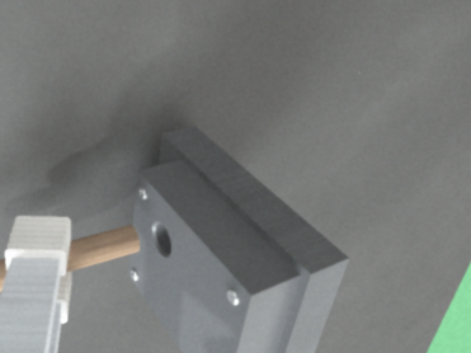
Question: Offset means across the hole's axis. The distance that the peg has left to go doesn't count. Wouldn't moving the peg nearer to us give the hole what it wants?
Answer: Yes

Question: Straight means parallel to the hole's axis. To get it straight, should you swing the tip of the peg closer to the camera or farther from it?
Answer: farther

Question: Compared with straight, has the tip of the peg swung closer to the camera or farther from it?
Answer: closer

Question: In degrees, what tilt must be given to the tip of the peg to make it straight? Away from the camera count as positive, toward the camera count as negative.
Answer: +4°

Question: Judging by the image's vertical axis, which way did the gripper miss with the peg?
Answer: Up

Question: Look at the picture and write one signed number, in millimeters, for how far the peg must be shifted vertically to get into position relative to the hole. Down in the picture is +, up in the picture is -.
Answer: +3.3 mm

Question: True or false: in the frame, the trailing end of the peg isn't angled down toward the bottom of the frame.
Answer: True
